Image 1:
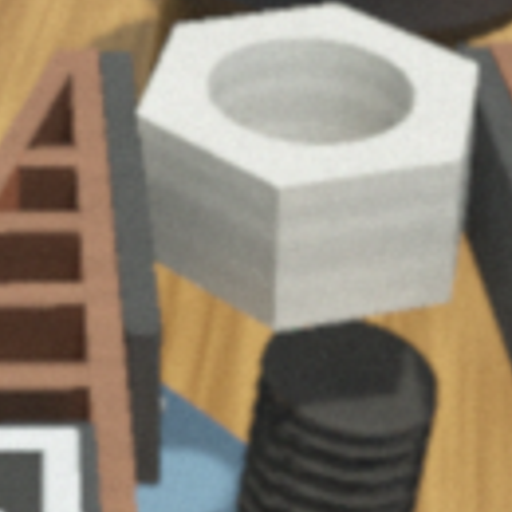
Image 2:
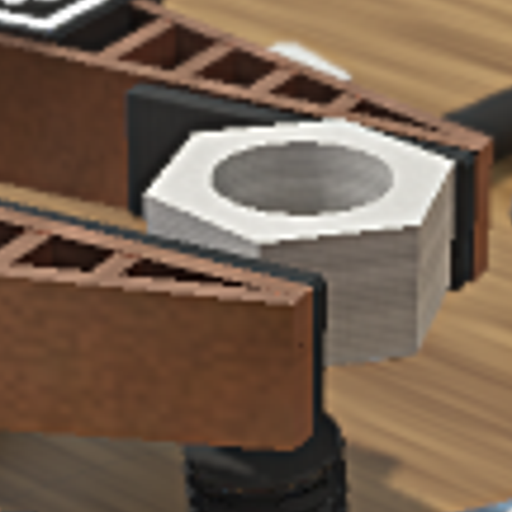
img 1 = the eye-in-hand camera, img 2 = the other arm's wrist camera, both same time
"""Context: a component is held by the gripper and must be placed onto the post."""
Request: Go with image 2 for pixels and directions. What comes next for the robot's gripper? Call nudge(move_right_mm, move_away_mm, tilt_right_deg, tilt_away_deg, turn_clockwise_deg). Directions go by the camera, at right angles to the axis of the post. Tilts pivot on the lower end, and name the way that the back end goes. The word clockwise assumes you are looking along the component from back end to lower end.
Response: nudge(-3.5, -2.7, -4, -5, 0)
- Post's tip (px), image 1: (351, 367)
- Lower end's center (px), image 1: (304, 228)
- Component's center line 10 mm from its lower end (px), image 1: (310, 91)
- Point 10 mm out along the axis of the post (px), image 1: (375, 238)
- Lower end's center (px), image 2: (302, 306)
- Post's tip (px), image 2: (262, 437)
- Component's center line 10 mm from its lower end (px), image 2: (302, 179)
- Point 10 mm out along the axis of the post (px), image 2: (253, 321)
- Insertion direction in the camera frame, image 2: [0.03, 0.88, 0.48]
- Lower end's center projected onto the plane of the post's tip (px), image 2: (309, 412)
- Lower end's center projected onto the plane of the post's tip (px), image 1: (283, 346)
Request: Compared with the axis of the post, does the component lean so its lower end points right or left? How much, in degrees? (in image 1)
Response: 6° right
